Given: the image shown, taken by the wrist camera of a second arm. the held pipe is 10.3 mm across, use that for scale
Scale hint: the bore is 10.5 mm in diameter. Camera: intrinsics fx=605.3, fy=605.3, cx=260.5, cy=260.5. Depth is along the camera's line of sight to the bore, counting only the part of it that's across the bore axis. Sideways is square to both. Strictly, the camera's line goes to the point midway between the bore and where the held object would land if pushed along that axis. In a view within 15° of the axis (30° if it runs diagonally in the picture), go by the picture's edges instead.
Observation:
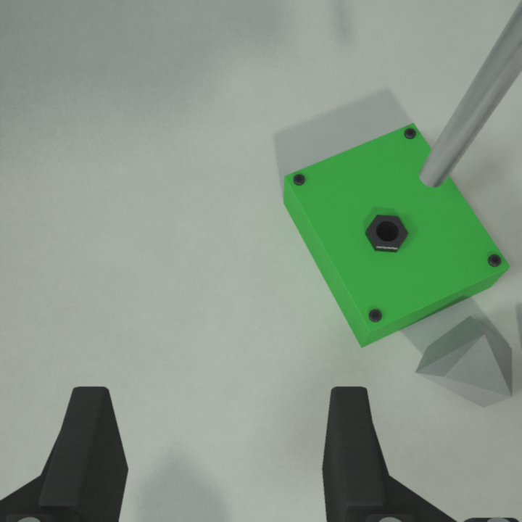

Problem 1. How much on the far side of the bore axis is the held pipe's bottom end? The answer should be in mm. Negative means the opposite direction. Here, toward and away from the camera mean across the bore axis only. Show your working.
Tip at [432, 175], bore at [387, 231]
Gap along the axis ≈ 59.9 mm
Pushed straight in, it lands at [400, 242]
Its miss has a component of 4.9 px closer to the camera
Scale that way ≈ 1.94 px/mm
Offset = 4.9 / 1.94 = 2.5 mm
So: -2.5

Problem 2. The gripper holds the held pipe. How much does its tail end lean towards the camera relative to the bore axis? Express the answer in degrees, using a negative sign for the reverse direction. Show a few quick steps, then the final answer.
If it were straight, the held pipe would be seen about 34° from end-on
It's seen about 37° from end-on
Its tail end leans 37 - 34 = 3° farther from the camera, so its tip points closer to the camera
So: -3

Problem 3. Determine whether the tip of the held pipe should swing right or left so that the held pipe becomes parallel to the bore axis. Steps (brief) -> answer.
Tip at [432, 175]
50 mm back along its center line: [489, 86]
If it were straight, that would be at [473, 87]
The difference has a component of 14.4 px right
At about 3.49 px/mm, that's 14.4 / 3.49 = 4.1 mm
Its tail end leans asin(4.1 / 50) = 5° that way, so its tip points left
So: Right

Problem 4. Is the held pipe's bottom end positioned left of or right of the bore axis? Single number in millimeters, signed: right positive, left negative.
7.6

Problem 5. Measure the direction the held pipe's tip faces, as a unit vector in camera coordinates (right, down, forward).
[-0.08, 0.39, 0.92]

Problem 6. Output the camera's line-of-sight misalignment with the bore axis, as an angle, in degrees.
27

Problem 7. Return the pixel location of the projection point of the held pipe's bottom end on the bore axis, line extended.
[415, 162]
